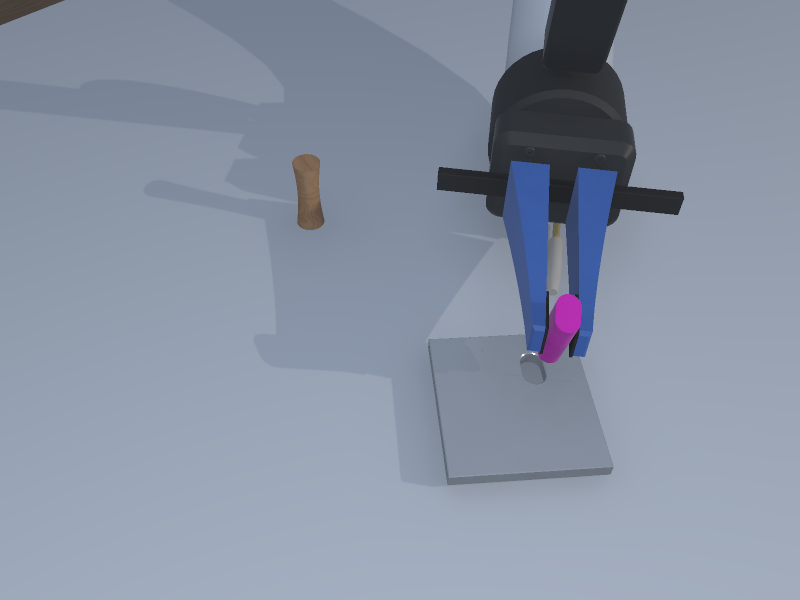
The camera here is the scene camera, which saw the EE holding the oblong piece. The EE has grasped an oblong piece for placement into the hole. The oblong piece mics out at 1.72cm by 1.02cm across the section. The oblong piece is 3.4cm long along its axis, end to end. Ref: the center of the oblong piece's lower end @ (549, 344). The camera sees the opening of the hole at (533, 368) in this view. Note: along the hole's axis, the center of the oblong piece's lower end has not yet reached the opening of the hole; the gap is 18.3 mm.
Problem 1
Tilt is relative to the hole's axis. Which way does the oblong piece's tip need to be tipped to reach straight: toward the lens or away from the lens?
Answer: Toward the lens, by 16°.
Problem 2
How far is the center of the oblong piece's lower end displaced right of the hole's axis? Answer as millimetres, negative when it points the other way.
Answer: 5
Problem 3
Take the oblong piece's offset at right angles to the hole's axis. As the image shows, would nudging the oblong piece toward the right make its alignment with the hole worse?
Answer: Yes
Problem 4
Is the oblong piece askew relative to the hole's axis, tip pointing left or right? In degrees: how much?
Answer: 7° left
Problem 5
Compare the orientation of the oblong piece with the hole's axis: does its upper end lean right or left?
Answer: Right
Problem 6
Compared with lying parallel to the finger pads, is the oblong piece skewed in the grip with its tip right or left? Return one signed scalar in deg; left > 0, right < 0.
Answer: 4
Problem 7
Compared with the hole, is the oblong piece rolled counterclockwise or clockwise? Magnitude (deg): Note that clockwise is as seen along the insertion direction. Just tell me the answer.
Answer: 13° clockwise
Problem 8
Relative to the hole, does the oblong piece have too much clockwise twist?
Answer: Yes.
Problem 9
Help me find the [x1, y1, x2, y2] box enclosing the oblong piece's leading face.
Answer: [537, 327, 561, 363]
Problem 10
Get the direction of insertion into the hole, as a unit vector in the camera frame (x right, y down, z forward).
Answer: [-0.03, 0.68, 0.73]
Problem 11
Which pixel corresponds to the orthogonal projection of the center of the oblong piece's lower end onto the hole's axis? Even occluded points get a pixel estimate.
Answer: (539, 342)
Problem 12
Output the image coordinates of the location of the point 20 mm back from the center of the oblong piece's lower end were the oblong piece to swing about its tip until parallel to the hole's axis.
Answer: (557, 314)
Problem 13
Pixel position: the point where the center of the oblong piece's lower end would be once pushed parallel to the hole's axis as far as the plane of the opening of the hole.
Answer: (543, 370)
